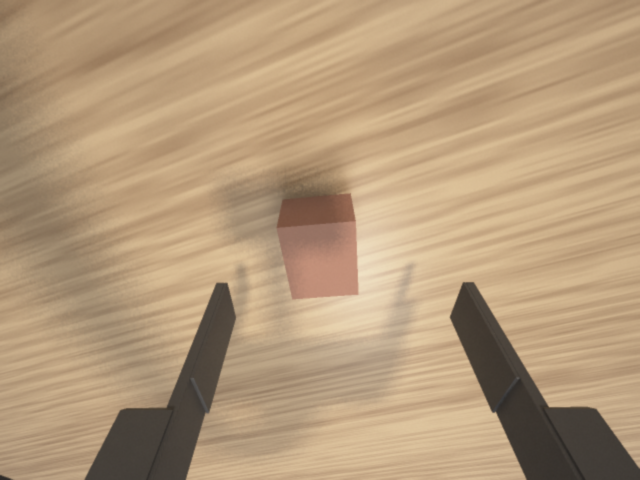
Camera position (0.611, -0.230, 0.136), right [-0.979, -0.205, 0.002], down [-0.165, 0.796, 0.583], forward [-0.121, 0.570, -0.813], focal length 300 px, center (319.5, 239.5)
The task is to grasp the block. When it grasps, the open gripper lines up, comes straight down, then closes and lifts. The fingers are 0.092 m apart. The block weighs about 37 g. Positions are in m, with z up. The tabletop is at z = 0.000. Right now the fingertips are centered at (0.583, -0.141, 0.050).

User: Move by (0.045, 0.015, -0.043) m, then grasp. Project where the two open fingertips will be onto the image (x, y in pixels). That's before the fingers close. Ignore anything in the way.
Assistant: (165, 249) and (336, 248)

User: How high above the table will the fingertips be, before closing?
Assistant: 0.008 m

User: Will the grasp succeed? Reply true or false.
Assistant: false
